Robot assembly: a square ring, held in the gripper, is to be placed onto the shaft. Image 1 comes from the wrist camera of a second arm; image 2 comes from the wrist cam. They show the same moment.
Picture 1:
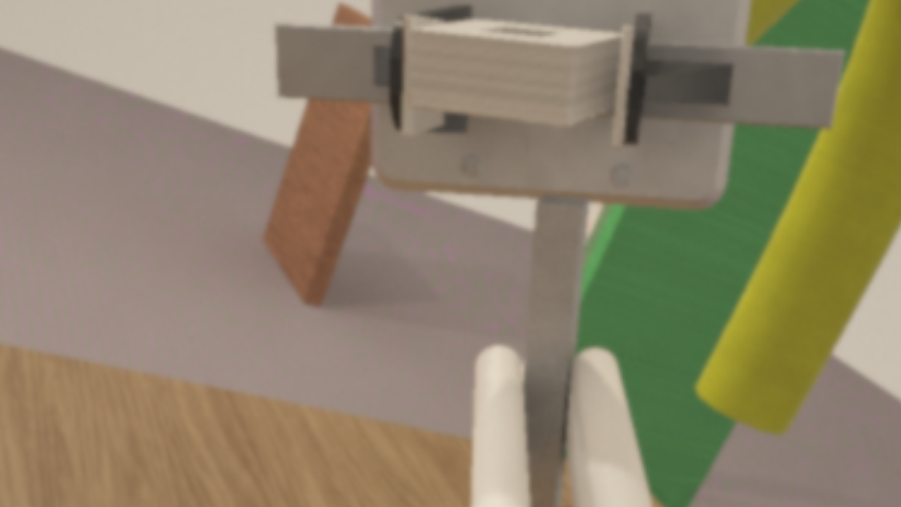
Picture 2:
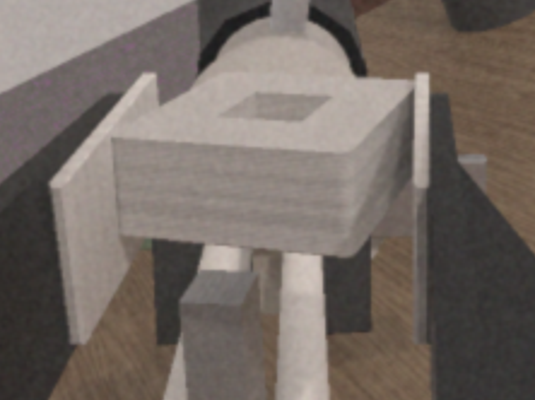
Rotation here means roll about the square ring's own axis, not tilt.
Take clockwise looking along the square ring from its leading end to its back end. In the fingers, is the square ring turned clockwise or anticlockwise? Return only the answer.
anticlockwise
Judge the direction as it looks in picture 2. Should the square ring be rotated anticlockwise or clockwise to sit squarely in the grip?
anticlockwise
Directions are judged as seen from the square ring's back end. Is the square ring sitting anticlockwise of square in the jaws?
no
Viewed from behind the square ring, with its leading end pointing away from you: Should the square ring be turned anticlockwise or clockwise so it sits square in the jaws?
anticlockwise
